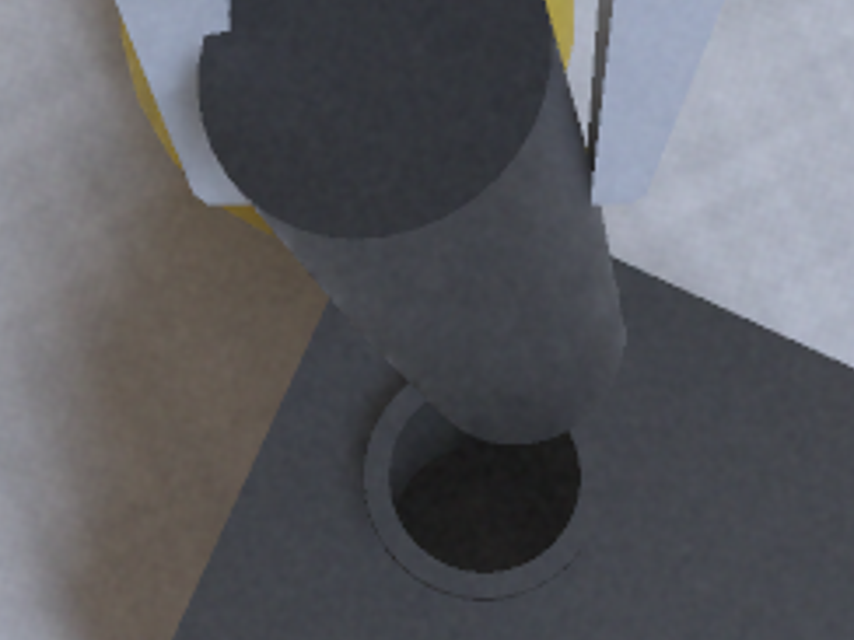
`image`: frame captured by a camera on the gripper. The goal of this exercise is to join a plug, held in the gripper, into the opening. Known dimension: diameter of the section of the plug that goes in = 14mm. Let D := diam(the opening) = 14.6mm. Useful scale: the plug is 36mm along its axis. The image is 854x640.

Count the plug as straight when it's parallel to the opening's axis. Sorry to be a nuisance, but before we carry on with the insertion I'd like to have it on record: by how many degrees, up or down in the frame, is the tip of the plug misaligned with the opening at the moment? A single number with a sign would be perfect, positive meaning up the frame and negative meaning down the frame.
-8°

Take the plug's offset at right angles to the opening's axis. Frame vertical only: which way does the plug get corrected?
Toward the bottom

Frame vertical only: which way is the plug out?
Toward the top

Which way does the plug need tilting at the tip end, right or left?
Left

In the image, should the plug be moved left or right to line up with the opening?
Left

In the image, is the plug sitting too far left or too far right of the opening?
Right
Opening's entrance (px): [484, 476]
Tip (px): [519, 342]
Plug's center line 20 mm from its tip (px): [449, 211]
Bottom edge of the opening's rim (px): [484, 572]
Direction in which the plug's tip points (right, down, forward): [0.21, 0.13, 0.97]
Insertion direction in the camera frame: [0.00, 0.00, 1.00]
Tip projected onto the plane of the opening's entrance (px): [494, 450]
